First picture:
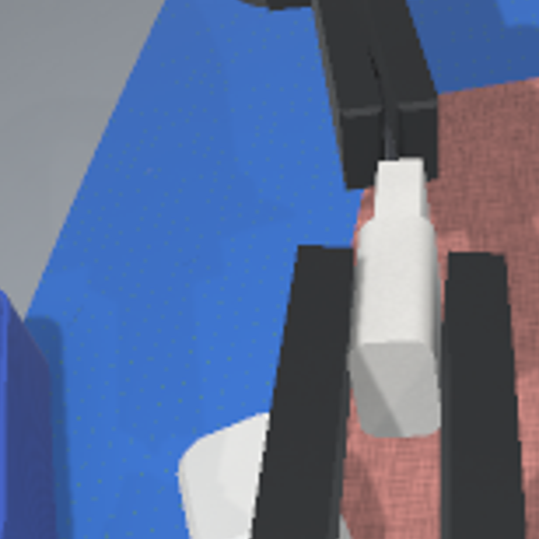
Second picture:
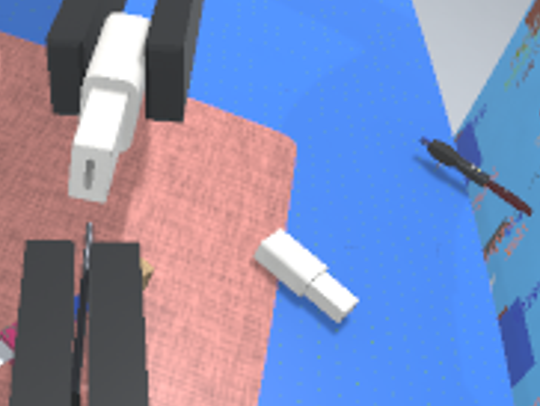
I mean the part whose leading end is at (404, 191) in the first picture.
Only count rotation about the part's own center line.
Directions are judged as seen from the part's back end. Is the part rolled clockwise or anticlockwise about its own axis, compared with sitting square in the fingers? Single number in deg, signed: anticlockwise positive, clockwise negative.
8

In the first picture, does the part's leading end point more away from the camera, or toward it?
away
